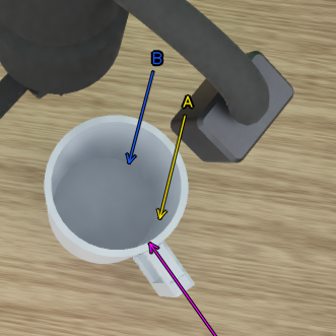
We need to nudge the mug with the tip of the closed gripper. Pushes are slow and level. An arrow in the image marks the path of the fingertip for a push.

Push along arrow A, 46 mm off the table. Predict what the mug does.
It slides, and turns clockwise by about 30° (seen from above).
